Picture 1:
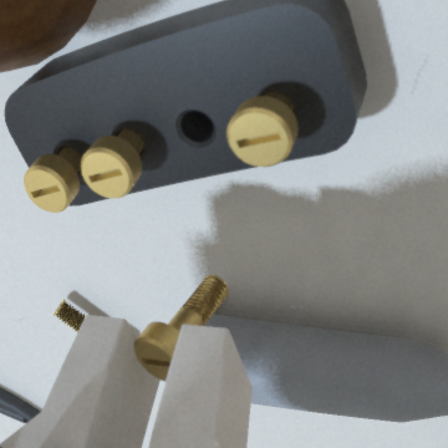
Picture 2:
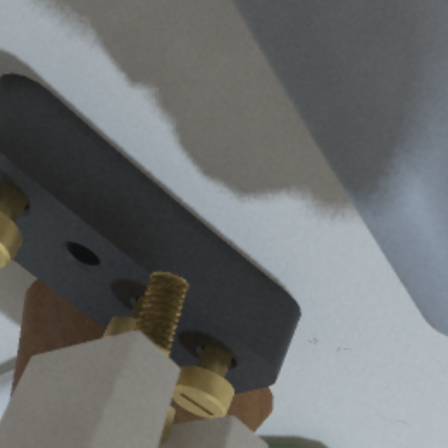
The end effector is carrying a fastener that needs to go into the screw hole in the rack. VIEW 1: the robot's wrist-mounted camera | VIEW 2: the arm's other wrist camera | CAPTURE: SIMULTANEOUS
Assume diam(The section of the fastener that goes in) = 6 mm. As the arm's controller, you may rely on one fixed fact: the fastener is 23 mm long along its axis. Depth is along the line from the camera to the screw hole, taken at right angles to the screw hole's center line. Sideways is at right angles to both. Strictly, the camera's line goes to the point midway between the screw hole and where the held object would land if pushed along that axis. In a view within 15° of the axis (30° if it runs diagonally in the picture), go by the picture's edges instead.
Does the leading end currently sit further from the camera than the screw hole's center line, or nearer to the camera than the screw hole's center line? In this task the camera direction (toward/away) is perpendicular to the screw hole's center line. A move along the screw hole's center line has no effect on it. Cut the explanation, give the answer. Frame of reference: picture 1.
Further
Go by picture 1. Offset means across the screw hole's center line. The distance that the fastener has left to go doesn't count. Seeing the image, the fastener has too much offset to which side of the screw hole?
The right
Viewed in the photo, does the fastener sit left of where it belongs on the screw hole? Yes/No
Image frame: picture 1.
No
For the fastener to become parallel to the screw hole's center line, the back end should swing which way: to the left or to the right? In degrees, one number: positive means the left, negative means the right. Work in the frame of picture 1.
-13
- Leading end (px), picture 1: [217, 285]
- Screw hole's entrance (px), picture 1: [195, 128]
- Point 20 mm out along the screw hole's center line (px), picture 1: [155, 190]
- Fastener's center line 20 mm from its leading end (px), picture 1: [165, 352]
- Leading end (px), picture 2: [170, 279]
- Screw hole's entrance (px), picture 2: [81, 256]
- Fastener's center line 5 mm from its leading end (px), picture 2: [160, 311]
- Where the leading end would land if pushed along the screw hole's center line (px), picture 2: [195, 228]
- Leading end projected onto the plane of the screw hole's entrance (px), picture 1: [229, 255]
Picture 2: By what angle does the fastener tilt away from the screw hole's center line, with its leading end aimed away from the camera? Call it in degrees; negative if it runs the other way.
-10
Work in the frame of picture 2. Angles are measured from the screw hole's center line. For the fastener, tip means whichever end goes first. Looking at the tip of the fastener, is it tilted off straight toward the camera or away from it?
Toward
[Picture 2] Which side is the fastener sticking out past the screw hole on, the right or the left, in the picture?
right
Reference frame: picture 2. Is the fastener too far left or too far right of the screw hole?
right
